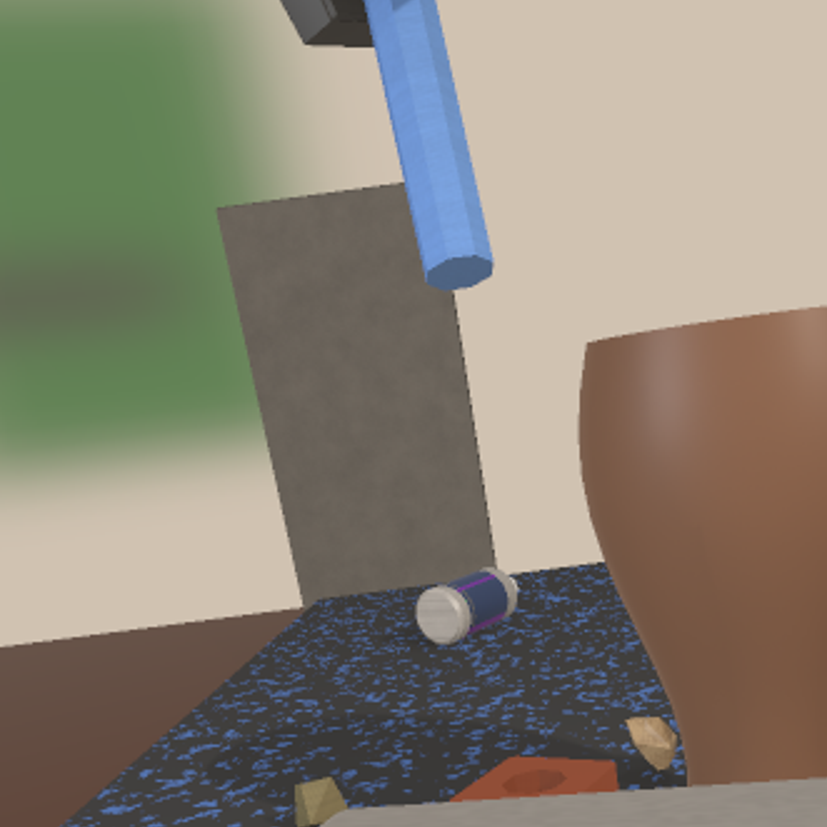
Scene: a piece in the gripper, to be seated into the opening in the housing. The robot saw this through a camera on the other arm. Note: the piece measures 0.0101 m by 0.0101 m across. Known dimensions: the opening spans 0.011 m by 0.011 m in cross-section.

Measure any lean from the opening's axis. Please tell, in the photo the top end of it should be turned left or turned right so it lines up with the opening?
right

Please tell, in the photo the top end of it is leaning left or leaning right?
left

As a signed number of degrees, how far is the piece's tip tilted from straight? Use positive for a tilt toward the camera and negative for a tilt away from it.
+19°

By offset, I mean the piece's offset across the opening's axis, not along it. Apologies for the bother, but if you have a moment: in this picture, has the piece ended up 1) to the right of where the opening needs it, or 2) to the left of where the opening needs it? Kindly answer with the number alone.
1

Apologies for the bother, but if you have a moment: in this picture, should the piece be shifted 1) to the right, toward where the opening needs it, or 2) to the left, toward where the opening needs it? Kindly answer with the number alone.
2

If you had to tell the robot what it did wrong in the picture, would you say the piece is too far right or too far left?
I'd say it's too far right.
